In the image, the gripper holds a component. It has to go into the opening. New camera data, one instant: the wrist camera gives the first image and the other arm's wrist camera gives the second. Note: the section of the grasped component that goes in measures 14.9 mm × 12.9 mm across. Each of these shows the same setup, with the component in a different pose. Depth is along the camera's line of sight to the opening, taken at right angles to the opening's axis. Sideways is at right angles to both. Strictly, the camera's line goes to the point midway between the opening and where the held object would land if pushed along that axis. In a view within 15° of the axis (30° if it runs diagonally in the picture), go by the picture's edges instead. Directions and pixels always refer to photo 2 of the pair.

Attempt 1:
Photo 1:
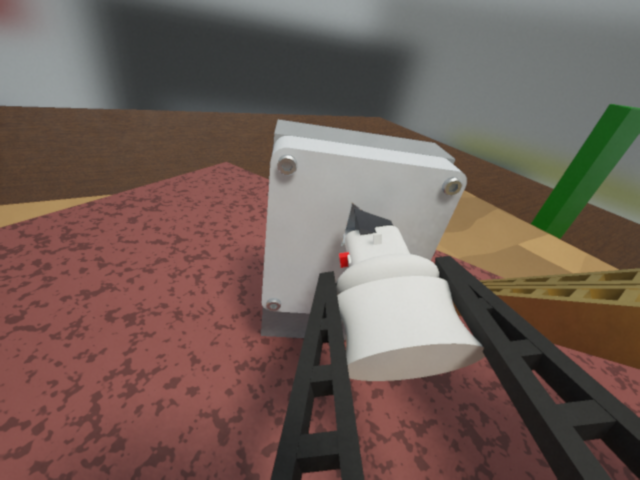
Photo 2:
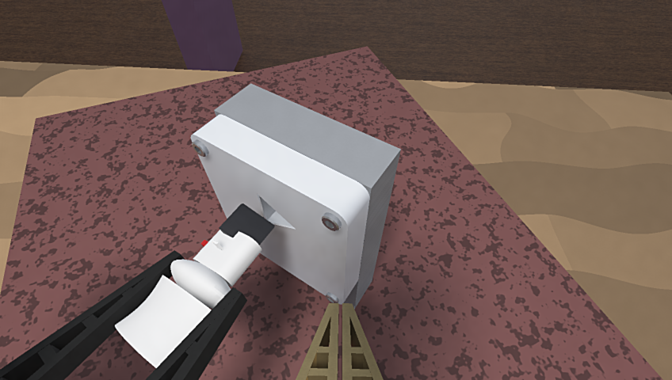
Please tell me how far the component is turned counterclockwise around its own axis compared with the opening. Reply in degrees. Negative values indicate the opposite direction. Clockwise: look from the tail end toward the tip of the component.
16
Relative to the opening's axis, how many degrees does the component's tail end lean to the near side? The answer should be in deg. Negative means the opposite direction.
-2
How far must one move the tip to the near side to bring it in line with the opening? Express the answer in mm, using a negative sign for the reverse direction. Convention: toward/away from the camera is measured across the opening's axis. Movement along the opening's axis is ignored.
-4.7
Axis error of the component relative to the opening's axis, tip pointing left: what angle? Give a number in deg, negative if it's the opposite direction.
2
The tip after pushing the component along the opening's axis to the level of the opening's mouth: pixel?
(270, 207)

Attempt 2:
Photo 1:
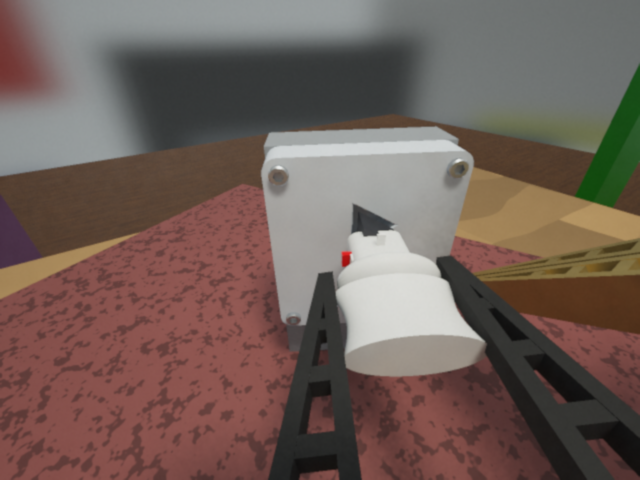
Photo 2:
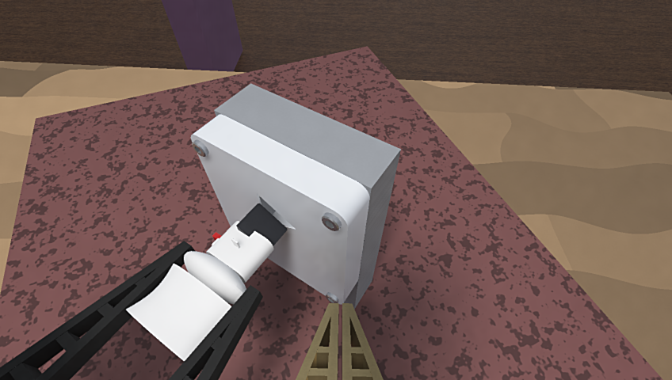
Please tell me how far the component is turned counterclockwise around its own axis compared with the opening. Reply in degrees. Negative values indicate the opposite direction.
0
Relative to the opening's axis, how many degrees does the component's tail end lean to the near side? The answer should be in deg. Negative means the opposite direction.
0
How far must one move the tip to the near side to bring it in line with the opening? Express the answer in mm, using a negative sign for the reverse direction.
-0.2
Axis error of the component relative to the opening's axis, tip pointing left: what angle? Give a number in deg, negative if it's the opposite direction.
0
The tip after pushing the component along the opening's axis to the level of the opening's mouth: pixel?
(273, 215)
